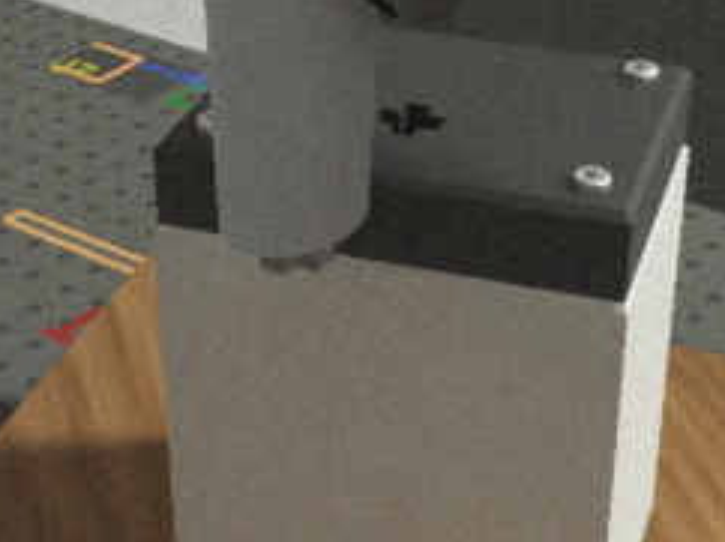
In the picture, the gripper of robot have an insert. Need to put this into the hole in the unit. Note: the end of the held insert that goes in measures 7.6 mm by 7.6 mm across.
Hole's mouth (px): (408, 119)
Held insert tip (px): (294, 255)
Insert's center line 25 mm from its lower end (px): (293, 29)
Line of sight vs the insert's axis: 56°
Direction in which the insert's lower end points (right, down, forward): [-0.01, 0.85, 0.53]
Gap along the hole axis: 1.2 mm
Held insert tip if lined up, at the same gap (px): (409, 109)
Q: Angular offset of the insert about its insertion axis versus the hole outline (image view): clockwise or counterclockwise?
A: clockwise
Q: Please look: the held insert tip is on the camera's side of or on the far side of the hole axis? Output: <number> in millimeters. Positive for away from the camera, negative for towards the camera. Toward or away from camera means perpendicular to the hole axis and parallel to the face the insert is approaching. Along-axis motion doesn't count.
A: -32.4
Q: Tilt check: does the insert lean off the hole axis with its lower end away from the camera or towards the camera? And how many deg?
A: Away, 2°
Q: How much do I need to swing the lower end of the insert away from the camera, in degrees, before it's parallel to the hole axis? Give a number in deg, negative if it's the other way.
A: -2
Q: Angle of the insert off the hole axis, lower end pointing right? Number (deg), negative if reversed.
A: -1
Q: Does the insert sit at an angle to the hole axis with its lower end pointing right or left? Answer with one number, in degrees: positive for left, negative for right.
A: 1
